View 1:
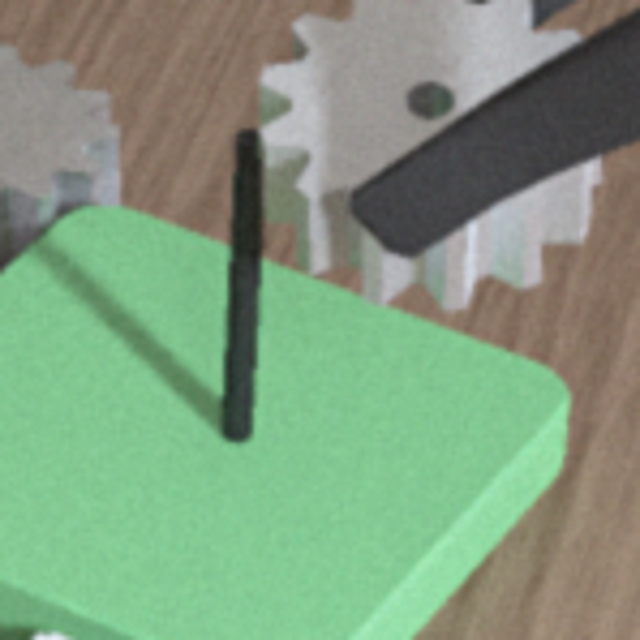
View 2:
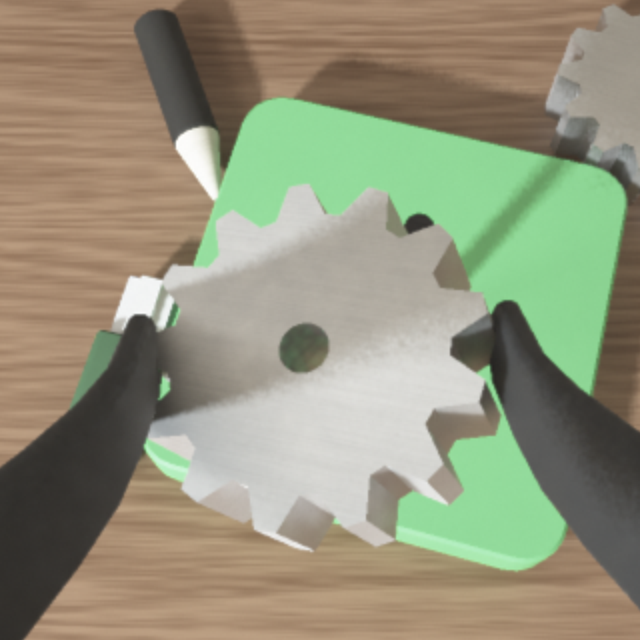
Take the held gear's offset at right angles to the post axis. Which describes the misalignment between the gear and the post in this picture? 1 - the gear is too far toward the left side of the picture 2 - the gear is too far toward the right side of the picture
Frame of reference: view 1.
2
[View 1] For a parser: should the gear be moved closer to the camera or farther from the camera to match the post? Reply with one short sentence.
It should be moved farther from the camera.
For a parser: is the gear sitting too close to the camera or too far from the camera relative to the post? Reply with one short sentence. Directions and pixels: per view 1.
It is too close to the camera.
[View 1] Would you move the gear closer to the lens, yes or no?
No
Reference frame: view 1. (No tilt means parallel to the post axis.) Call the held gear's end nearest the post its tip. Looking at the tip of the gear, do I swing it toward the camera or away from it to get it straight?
Toward
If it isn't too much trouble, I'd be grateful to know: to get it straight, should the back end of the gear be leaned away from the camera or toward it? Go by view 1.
Away
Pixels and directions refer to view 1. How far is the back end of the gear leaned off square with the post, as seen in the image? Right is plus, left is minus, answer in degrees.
-3°
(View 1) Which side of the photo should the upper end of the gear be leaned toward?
The right.
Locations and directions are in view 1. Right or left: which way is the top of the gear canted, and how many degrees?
Left, 3 degrees
